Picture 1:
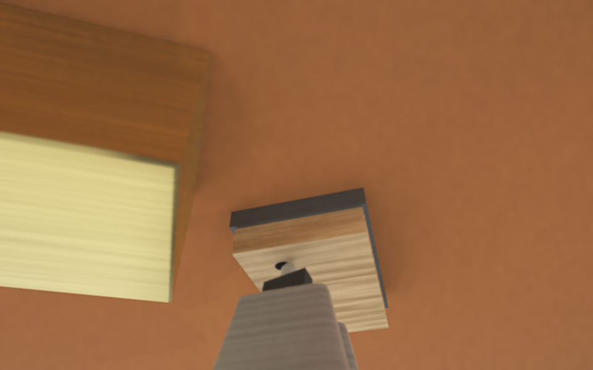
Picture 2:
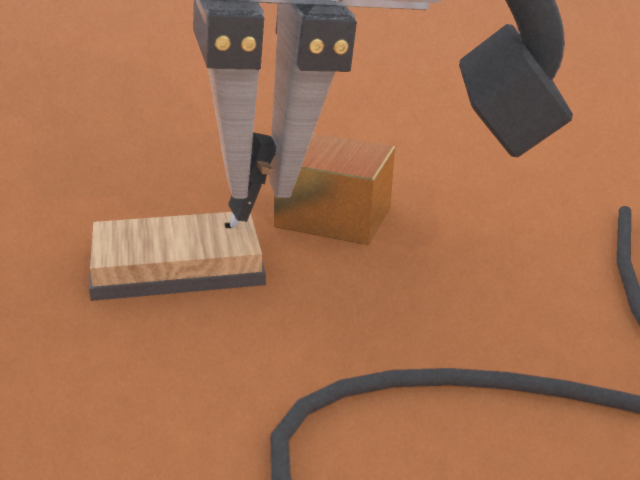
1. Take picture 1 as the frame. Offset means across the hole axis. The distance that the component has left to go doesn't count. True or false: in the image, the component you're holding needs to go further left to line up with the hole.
True

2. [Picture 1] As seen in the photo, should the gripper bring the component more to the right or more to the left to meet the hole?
It should bring it more to the left.

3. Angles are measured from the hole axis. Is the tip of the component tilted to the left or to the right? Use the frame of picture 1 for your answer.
The tip is tilted to the right.

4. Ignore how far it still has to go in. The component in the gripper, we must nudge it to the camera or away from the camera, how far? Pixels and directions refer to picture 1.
Away from the camera, 2 mm.

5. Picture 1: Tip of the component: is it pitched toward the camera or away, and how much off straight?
Away, 20°

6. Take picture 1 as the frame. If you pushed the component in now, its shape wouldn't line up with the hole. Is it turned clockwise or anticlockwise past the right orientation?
It's turned anticlockwise past it.

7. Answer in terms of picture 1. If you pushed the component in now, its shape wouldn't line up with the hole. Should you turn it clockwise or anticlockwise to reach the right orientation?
Turn it clockwise.

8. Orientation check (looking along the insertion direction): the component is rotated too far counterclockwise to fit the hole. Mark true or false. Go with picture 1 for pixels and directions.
True
